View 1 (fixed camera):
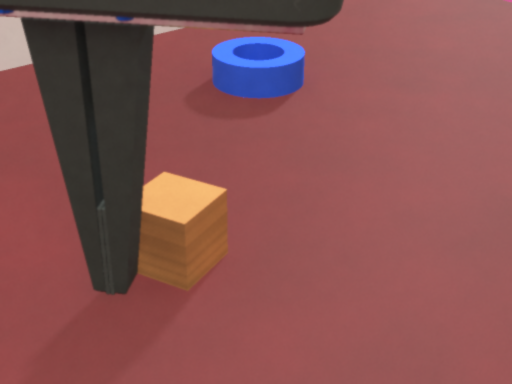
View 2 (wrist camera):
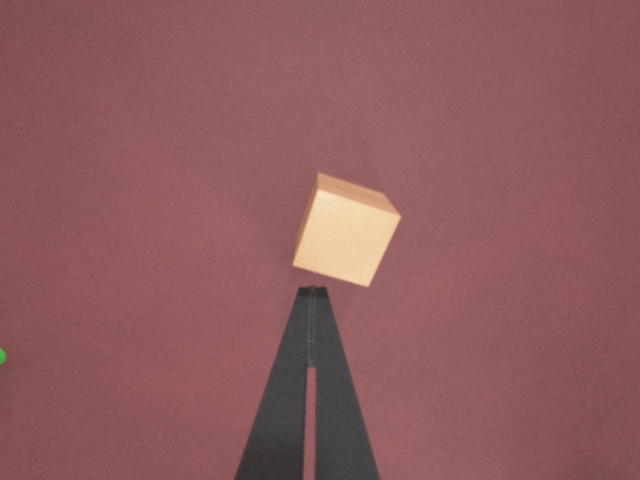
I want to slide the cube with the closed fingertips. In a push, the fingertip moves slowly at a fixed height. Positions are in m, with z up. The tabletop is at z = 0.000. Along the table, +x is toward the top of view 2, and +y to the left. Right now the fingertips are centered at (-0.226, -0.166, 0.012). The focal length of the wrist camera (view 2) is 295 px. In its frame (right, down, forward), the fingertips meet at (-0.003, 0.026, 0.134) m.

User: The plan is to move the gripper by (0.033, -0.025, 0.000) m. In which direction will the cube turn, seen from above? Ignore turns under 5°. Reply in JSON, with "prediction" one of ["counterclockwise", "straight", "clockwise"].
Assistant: {"prediction": "counterclockwise"}

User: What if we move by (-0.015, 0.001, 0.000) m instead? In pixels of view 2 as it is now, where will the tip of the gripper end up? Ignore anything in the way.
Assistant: (311, 322)

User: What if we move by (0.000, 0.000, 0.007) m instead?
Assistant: (312, 306)
